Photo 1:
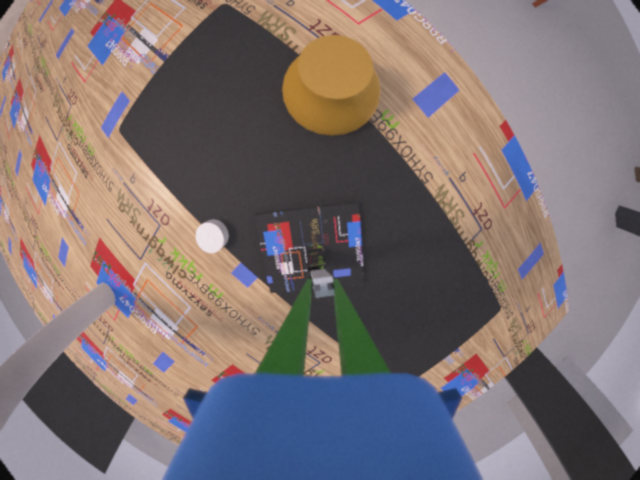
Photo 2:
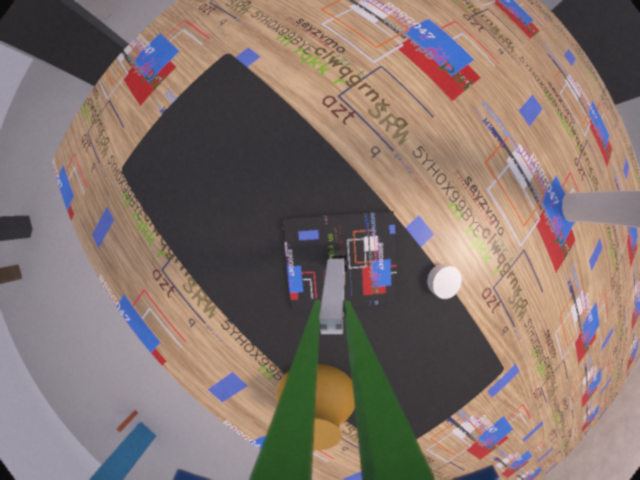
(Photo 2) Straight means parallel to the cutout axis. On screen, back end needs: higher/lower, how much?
Higher, 20°

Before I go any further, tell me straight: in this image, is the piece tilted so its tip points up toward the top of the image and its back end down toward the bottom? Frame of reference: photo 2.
Yes

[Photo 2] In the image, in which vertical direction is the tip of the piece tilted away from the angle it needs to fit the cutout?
Up

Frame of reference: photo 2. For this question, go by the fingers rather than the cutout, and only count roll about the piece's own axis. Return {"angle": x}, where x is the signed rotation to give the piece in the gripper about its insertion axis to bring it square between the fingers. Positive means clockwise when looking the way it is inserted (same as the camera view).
{"angle": 7}

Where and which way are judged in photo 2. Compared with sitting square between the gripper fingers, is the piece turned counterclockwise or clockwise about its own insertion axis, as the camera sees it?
Counterclockwise

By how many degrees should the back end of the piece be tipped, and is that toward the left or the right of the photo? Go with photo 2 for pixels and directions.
4°, toward the right.

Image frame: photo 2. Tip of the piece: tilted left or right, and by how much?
Right by 4°

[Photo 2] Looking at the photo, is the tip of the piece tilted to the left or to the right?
To the right.

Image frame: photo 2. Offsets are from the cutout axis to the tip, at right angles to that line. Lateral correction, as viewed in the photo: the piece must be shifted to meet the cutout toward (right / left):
Right
